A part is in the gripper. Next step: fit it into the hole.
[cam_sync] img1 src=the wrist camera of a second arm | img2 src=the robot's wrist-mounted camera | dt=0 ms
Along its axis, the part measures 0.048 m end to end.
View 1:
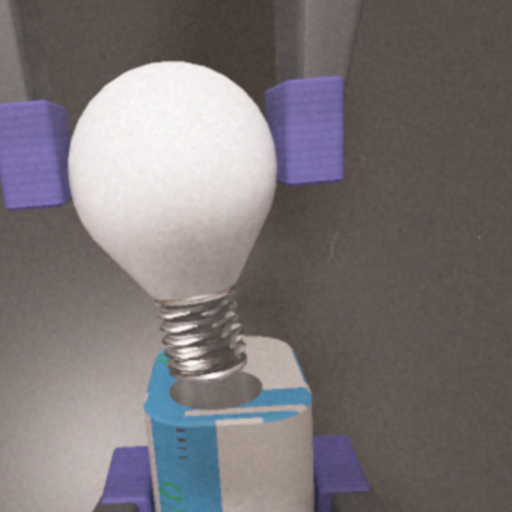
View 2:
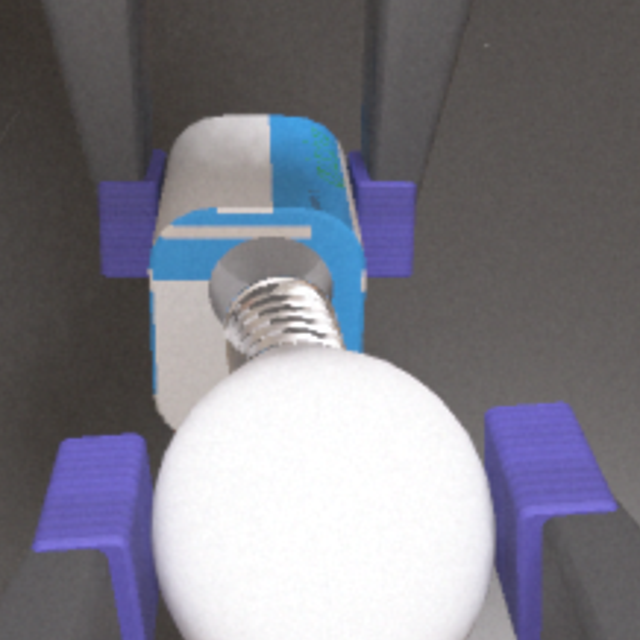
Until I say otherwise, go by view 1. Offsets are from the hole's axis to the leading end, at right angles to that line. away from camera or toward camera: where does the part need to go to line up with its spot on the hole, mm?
toward camera, 2.6 mm
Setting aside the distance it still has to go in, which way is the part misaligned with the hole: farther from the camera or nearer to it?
Farther
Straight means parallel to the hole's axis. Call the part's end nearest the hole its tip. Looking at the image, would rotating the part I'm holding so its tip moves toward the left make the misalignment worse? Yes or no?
No
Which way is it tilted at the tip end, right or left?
right
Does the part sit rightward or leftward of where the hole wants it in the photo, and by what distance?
Leftward, 0.9 mm
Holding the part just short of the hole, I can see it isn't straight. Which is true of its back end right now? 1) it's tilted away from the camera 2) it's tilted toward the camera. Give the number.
1
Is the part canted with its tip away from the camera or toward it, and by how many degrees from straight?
Tip toward the camera, 3.1°
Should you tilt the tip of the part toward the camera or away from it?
away
